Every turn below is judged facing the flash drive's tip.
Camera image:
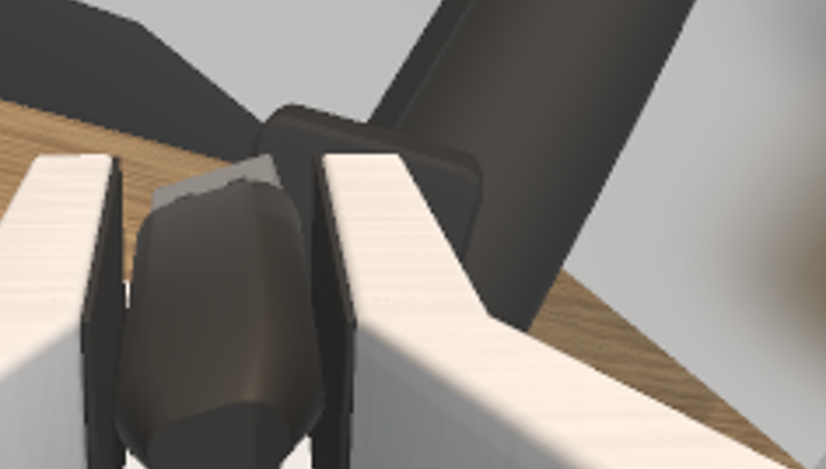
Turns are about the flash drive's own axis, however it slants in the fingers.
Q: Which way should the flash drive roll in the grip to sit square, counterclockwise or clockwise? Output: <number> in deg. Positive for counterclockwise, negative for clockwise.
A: +18
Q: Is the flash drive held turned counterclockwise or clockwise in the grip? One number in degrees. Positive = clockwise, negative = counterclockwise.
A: +18
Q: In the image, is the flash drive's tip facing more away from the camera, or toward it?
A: away
